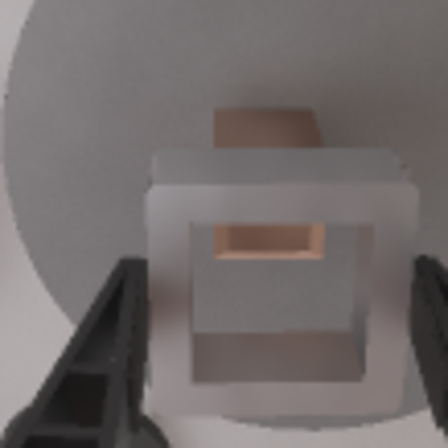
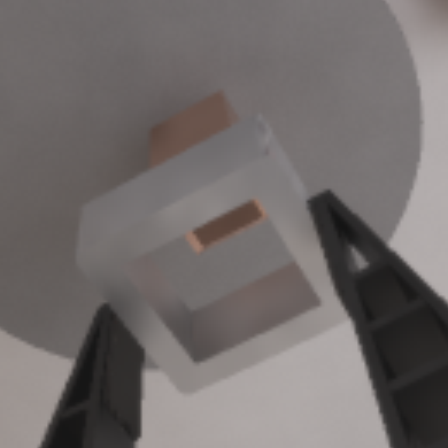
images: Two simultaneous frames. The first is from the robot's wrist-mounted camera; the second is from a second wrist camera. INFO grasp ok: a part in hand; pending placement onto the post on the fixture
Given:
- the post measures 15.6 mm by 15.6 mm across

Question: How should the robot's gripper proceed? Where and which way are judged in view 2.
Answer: It's lined up and straight, so guide it straight on.
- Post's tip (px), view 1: (270, 213)
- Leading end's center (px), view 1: (274, 260)
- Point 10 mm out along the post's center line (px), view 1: (273, 242)
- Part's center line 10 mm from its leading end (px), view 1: (279, 295)
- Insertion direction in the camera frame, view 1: [0.00, -0.30, 0.95]
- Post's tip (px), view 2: (216, 207)
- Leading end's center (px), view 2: (217, 236)
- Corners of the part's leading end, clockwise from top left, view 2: (76, 208), (259, 109), (348, 262), (180, 344)
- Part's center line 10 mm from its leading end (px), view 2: (222, 274)
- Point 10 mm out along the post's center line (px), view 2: (222, 239)
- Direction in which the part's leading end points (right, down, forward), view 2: [-0.04, -0.44, 0.90]
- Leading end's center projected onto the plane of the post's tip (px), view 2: (210, 199)
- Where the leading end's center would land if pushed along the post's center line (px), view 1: (270, 225)
